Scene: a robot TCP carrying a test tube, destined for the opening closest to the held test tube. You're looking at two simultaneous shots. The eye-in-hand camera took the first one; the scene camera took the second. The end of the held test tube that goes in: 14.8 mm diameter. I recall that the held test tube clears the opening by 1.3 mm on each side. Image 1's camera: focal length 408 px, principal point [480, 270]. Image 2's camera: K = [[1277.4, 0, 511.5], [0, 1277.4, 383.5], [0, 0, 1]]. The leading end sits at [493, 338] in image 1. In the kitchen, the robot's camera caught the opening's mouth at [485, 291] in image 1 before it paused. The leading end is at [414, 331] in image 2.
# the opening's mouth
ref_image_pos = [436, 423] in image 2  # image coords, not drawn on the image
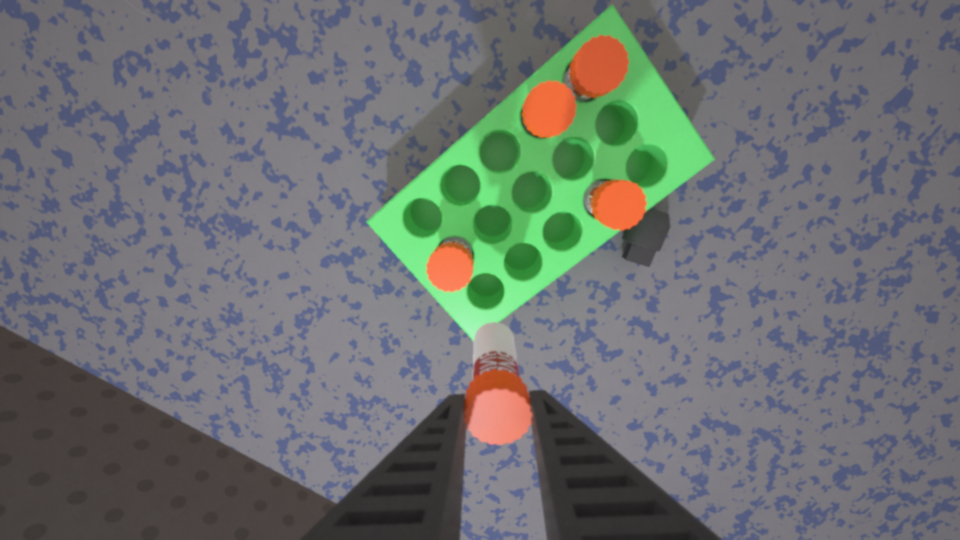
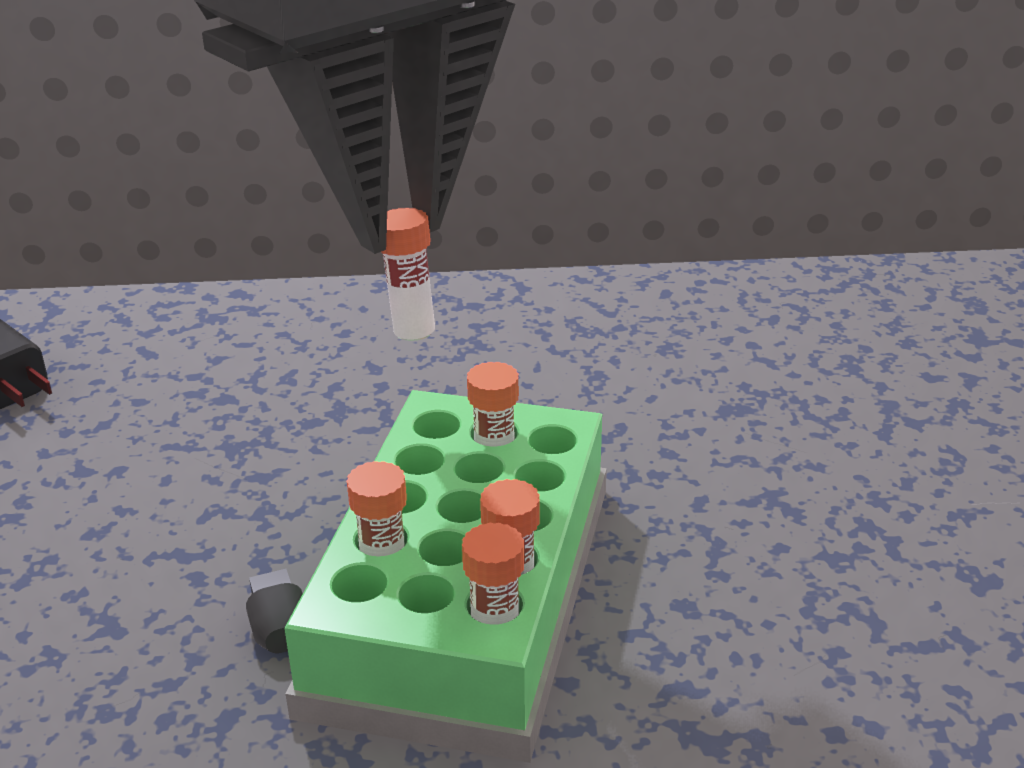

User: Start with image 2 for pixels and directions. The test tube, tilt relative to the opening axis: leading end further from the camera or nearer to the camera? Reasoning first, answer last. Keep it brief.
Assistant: Leading end at [414, 331]
30 mm back along its center line: [405, 254]
If it were straight, that would be at [410, 256]
The difference has a component of 2.1 px further from the camera
At about 1.37 px/mm, that's 2.1 / 1.37 = 1.5 mm
Its back end leans asin(1.5 / 30) = 3° that way, so its leading end points nearer to the camera
Final answer: nearer
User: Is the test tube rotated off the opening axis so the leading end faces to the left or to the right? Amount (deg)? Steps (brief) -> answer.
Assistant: Leading end at [414, 331]
30 mm back along its center line: [405, 254]
If it were straight, that would be at [410, 256]
The difference has a component of 4.9 px to the left
At about 2.93 px/mm, that's 4.9 / 2.93 = 1.7 mm
Its back end leans asin(1.7 / 30) = 3° that way, so its leading end points to the right
Final answer: right, 3°
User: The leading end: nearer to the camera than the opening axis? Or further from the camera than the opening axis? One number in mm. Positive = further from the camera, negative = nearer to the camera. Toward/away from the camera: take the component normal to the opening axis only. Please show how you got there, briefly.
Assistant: Image 2: leading end at [414, 331], opening at [436, 423]
Image 1: leading end at [493, 338], opening at [485, 291]
Let g be the gap along the axis, d the offset away from image 2's camera, and s the offset to the right in image 2
s ≈ -5.9 mm
In image 2 it looks 33.1 mm out along the axis: 0.82 g + 0.58 d = 33.1
In image 1 it looks 17.4 mm out along the axis: 0.32 g + 0.82 d - 0.48 s = 17.4
Solving: g = 38.4 mm, d = 2.8 mm
Final answer: 2.8
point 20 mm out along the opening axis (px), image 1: [485, 306]
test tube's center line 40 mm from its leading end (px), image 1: [497, 409]
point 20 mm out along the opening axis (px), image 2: [434, 378]
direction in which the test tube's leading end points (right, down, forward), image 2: [0.07, 0.85, 0.51]
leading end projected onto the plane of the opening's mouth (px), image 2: [420, 420]
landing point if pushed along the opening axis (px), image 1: [493, 303]
